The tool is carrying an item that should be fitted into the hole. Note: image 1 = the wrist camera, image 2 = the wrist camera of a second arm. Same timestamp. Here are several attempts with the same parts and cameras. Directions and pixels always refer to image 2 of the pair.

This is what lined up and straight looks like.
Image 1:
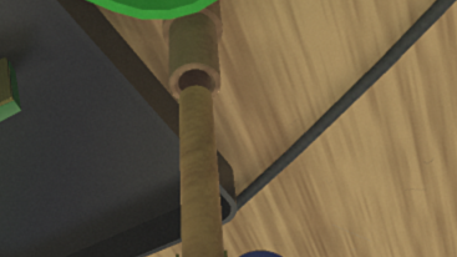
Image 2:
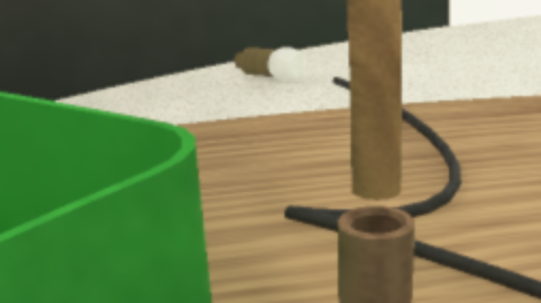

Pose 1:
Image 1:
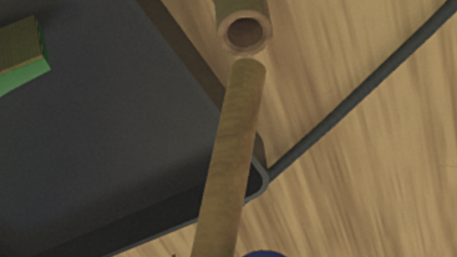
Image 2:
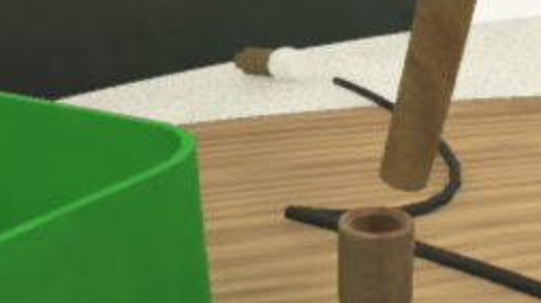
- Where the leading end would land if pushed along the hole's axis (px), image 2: (402, 220)
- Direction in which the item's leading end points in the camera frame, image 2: [-0.09, 0.73, 0.68]

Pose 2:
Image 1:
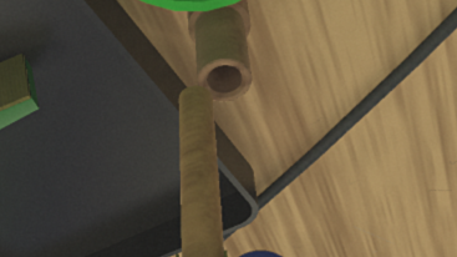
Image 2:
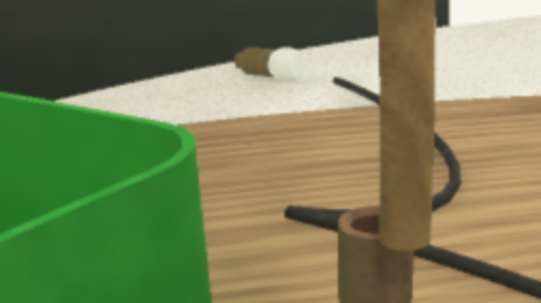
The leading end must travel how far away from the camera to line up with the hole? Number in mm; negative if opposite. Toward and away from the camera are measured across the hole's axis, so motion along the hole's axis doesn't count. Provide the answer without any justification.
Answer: 8.4
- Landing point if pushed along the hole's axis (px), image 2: (404, 239)
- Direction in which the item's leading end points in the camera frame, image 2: [0.07, 0.88, 0.47]

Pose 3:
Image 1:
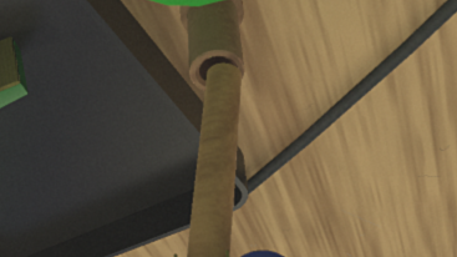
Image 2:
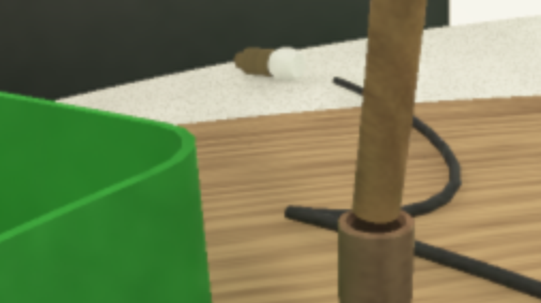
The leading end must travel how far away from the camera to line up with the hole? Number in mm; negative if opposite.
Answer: -1.9
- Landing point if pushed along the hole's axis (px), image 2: (376, 216)
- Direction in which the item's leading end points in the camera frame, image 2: [-0.01, 0.81, 0.59]

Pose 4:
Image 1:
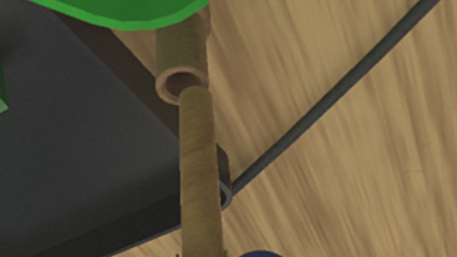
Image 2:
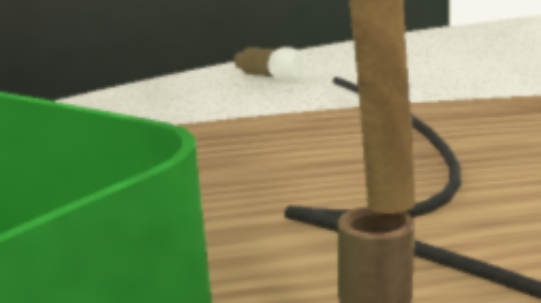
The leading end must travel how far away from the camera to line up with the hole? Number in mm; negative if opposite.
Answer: -3.4
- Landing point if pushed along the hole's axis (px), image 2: (391, 213)
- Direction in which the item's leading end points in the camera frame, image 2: [0.13, 0.88, 0.46]
